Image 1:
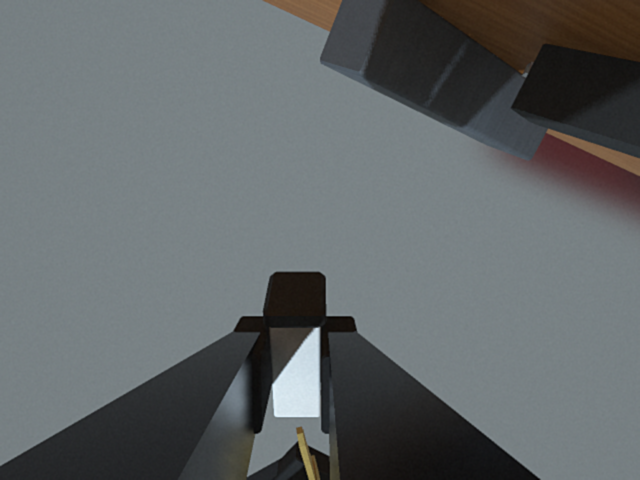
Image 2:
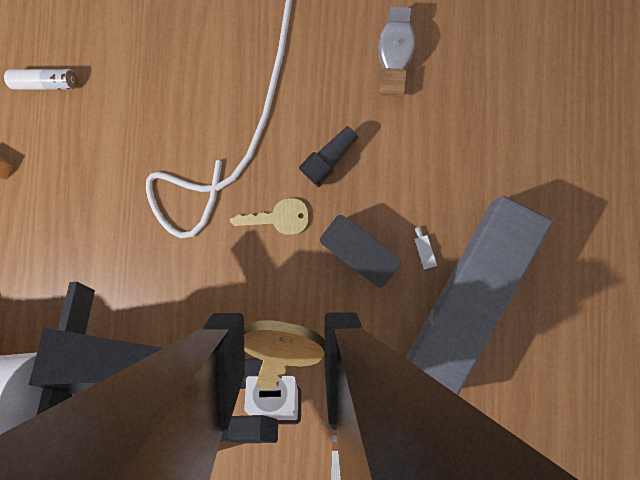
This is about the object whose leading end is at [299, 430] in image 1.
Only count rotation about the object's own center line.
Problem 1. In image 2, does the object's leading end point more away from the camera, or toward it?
away
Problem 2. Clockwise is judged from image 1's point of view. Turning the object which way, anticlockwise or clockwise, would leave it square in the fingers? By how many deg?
clockwise, 8.6 deg
